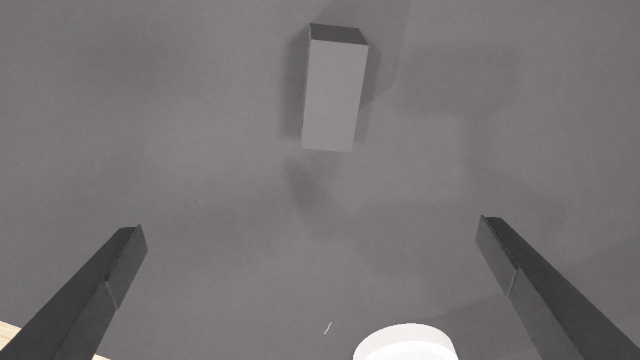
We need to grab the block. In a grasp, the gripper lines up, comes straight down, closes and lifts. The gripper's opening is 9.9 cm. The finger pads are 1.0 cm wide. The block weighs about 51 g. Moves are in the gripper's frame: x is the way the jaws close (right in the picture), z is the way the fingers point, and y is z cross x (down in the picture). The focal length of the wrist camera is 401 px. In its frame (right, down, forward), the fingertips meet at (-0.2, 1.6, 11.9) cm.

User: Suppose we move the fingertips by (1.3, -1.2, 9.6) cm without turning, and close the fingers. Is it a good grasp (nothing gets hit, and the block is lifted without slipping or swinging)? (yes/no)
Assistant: yes

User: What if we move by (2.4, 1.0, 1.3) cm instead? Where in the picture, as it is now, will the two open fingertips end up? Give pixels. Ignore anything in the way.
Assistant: (237, 234) and (529, 226)

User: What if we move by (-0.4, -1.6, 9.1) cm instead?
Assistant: (193, 87) and (404, 83)

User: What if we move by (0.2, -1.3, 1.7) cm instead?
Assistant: (159, 170) and (470, 163)

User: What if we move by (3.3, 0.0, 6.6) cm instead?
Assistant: (272, 139) and (496, 134)

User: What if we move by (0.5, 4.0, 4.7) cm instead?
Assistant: (212, 240) and (432, 234)

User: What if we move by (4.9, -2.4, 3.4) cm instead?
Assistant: (307, 115) and (594, 108)

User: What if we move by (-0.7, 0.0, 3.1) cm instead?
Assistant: (153, 183) and (426, 176)

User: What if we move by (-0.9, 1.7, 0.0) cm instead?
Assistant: (127, 280) and (438, 271)
